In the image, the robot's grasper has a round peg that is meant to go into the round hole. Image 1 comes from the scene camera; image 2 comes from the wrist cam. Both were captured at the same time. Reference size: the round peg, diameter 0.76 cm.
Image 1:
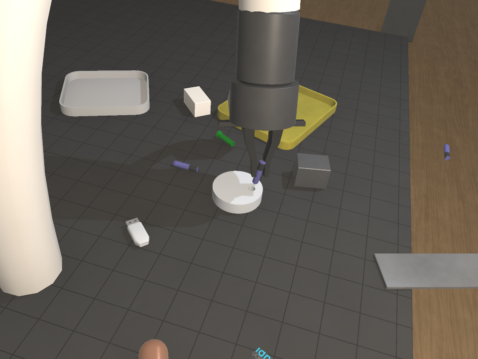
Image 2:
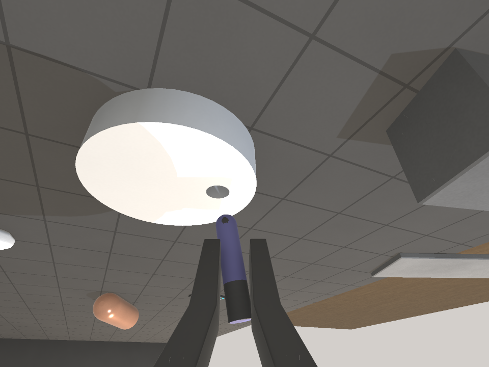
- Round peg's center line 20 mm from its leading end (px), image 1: (259, 171)
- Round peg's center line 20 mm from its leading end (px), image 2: (233, 271)

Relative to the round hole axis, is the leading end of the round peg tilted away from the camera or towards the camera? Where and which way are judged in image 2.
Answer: Towards
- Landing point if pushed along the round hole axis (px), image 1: (253, 189)
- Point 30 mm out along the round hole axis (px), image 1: (254, 169)
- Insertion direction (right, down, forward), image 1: [-0.08, 0.75, 0.65]

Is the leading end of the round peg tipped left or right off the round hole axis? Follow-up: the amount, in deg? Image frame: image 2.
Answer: Left, 9.2°

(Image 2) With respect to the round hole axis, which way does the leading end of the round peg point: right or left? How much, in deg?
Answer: Left, 9.2°

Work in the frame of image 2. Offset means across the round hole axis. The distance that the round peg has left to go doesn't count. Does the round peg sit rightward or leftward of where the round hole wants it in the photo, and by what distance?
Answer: Rightward, 2.9 mm

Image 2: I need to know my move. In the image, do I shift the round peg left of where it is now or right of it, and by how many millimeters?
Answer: Left of it, 2.9 mm
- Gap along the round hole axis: 9.5 mm
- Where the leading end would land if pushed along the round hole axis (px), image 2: (225, 193)
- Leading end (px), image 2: (224, 215)
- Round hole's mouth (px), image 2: (217, 192)
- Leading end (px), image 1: (254, 183)
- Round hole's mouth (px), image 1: (251, 188)
